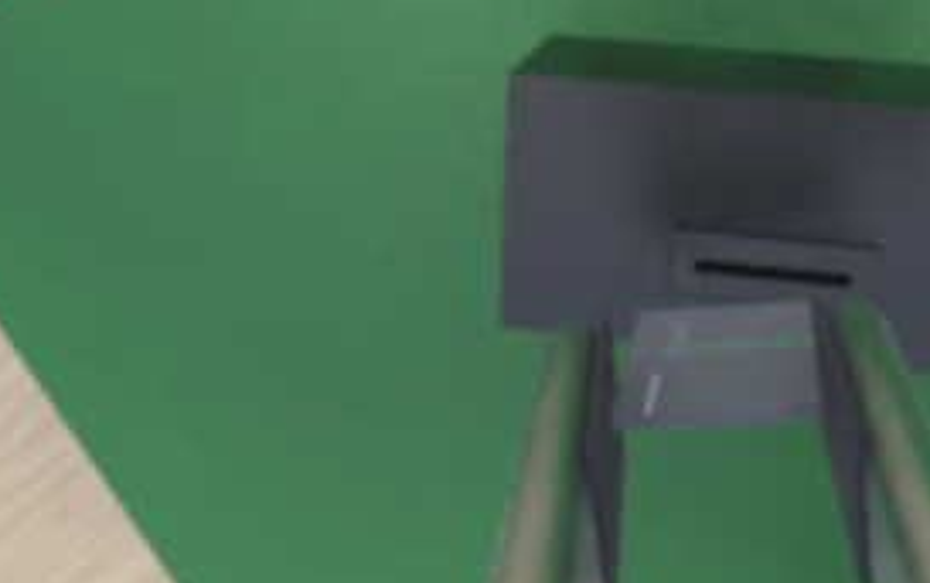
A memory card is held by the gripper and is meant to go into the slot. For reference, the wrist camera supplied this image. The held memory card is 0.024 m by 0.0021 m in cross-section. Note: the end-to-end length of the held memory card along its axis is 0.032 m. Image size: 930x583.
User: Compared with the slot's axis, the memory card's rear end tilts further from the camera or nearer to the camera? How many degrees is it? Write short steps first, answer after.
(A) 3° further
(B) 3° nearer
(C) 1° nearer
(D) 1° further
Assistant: If it were straight, the memory card would be seen about 24° from end-on
It's seen about 21° from end-on
Its rear end leans 24 - 21 = 3° nearer to the camera, so its leading end points further from the camera
So: B
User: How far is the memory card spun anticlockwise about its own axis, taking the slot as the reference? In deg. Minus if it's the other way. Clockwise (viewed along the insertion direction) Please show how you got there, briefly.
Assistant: Across its leading end, its midline runs from (641, 318) to (810, 307)
Matched to the slot, that would run from (641, 304) to (810, 322)
So it's rolled about 10° anticlockwise
So: 10
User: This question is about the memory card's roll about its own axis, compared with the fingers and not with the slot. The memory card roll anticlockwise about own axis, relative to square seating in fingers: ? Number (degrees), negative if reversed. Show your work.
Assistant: Across its leading end, its midline runs from (641, 318) to (810, 307)
Square in the fingers, that would run from (641, 318) to (810, 308)
So it's rolled about 0°
So: 0
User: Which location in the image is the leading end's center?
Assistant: (725, 313)
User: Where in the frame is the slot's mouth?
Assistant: (772, 273)
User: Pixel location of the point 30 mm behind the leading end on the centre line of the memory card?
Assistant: (715, 409)
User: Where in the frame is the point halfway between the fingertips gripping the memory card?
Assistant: (716, 375)
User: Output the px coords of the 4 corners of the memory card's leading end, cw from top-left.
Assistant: (640, 311), (810, 300), (811, 314), (642, 325)
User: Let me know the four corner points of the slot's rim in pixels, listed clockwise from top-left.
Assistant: (694, 258), (852, 274), (850, 288), (693, 272)
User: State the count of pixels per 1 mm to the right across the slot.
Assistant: 6.5
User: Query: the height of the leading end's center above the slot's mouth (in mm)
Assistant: 16.2 mm
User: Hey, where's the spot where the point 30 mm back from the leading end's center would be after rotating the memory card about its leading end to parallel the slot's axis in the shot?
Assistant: (714, 420)
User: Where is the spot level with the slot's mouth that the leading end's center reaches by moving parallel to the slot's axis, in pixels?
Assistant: (729, 270)
